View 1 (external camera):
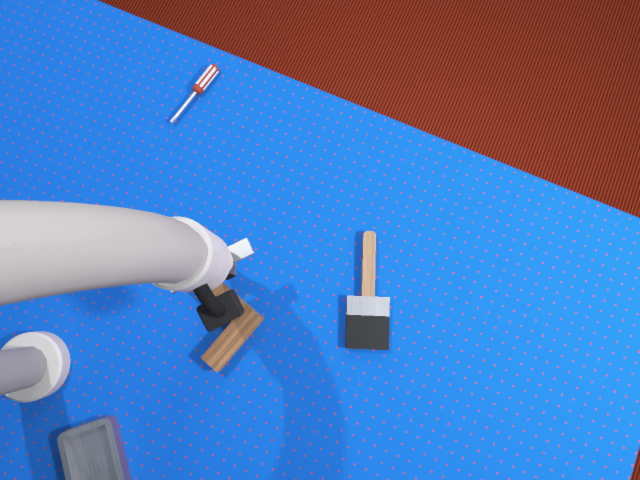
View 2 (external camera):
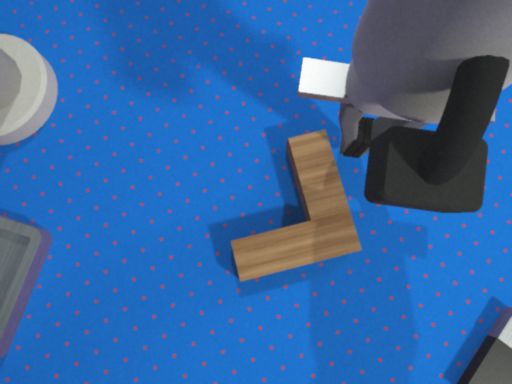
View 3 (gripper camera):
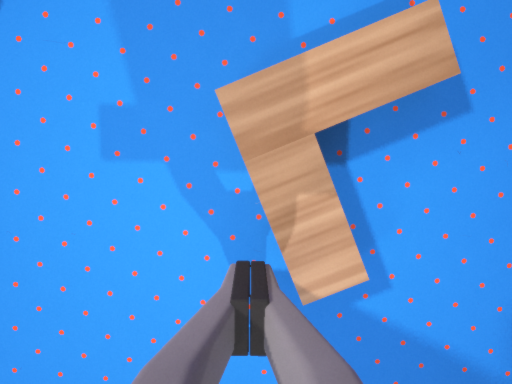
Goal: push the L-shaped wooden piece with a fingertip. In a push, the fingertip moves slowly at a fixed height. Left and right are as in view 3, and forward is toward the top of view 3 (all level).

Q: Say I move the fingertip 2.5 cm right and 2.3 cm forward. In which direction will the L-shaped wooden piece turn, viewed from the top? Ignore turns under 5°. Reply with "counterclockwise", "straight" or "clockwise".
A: counterclockwise
